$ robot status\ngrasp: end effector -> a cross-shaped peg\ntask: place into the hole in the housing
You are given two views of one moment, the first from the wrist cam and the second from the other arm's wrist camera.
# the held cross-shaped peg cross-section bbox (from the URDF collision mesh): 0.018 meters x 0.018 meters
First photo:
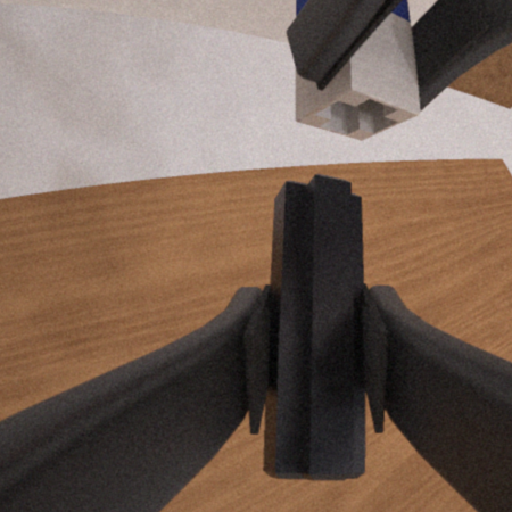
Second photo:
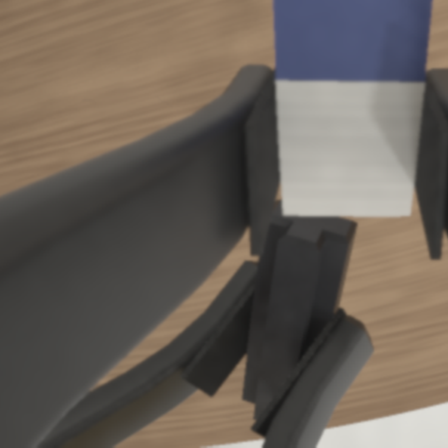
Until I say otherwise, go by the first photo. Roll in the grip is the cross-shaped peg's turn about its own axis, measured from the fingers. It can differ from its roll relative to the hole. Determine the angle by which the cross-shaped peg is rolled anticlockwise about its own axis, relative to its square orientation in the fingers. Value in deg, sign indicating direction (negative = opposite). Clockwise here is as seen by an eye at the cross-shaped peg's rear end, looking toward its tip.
-21.2
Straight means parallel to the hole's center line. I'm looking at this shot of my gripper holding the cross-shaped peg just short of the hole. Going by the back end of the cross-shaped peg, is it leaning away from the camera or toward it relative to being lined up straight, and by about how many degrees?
Toward the camera, 13.3°
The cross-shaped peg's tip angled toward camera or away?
away
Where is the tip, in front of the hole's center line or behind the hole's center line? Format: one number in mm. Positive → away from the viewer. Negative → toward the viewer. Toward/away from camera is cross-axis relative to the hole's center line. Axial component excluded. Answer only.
2
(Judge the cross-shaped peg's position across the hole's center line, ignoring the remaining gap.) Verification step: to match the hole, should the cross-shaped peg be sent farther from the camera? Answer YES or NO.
NO
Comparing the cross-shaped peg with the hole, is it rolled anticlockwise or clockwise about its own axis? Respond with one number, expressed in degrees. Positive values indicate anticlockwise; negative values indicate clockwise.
15.1
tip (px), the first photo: [317, 193]
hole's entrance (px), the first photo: [357, 118]
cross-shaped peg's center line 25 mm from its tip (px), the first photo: [316, 298]
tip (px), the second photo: [312, 217]
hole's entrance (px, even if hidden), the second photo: [346, 176]
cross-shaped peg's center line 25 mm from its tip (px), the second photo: [296, 305]
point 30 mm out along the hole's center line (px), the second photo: [343, 282]
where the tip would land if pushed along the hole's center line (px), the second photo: [311, 150]
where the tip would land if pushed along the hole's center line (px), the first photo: [317, 121]
